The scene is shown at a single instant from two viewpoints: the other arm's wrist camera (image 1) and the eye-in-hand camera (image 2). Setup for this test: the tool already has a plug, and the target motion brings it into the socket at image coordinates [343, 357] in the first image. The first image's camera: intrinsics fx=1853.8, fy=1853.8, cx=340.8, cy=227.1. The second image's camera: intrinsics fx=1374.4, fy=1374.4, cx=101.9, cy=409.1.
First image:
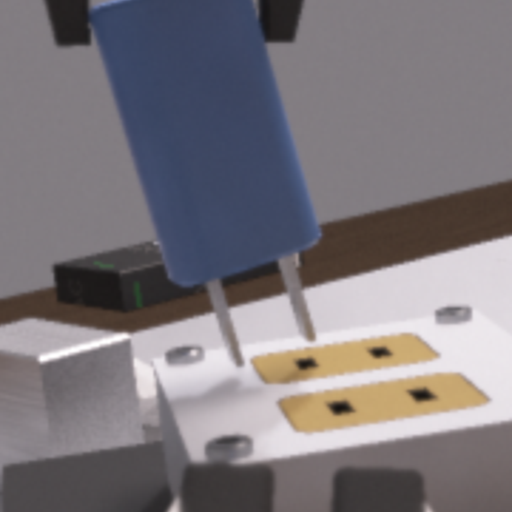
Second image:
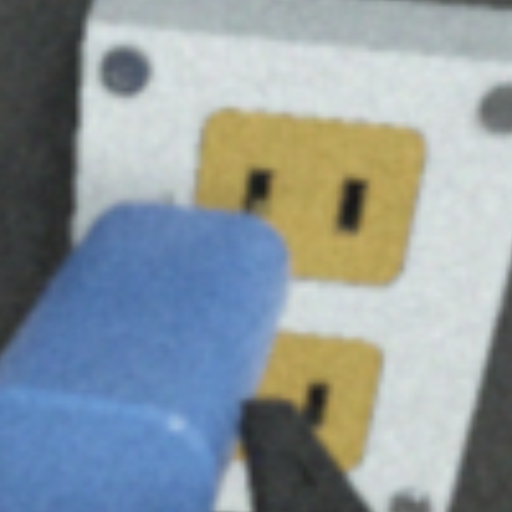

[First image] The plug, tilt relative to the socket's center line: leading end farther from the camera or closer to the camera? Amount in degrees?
1° farther
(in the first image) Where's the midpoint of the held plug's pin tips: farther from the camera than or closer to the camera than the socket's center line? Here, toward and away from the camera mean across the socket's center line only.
Closer
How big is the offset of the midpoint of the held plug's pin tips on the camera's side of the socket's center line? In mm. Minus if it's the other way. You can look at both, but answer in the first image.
3.5
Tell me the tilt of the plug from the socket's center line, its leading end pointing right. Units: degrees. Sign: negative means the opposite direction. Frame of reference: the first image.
9
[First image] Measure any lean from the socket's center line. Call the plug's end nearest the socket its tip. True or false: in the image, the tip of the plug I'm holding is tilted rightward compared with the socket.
True
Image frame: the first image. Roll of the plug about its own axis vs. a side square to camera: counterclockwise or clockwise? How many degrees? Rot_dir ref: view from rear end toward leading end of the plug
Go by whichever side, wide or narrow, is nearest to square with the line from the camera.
8° counterclockwise
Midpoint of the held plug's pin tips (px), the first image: (273, 351)
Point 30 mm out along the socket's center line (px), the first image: (322, 183)
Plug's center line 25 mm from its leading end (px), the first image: (231, 210)
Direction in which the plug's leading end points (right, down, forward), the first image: [0.27, 0.95, 0.18]
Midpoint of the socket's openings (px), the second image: (304, 201)
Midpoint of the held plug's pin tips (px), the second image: (214, 215)
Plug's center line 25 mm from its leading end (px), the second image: (171, 299)
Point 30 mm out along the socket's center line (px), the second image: (307, 309)
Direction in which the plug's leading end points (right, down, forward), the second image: [0.27, -0.52, 0.81]
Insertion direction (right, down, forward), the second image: [0.11, -0.55, 0.83]
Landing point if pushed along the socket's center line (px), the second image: (215, 205)
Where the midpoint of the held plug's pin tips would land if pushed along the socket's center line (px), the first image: (276, 370)
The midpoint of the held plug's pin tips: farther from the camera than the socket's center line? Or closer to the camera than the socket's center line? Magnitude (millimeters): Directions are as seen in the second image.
0.8 mm farther
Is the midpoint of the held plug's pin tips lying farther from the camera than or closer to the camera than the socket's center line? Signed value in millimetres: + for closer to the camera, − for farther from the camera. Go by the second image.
-0.8
